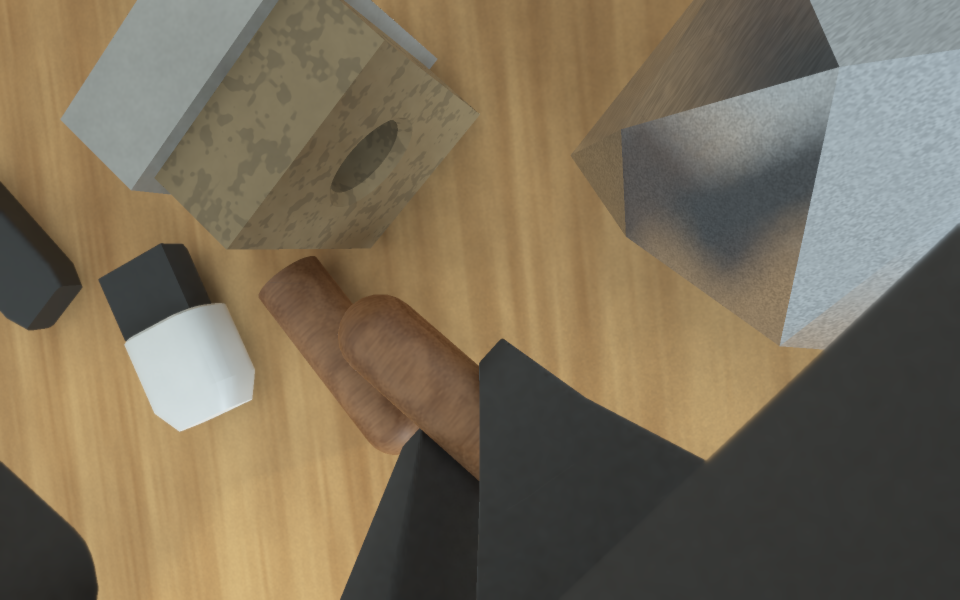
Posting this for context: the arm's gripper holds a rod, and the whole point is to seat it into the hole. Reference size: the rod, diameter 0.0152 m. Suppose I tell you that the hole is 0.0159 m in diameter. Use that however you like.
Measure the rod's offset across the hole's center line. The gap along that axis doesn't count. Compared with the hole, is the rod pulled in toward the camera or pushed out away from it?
Pushed out

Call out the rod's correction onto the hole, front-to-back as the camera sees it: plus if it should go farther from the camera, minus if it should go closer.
-10.8 mm

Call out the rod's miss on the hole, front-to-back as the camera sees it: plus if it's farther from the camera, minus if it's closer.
+10.8 mm

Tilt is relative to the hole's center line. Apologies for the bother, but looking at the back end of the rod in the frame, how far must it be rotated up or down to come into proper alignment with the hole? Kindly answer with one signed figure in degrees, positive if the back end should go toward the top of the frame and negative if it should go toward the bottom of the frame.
-3°

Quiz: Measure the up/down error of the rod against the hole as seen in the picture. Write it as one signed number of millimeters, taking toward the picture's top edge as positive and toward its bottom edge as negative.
-21.3 mm
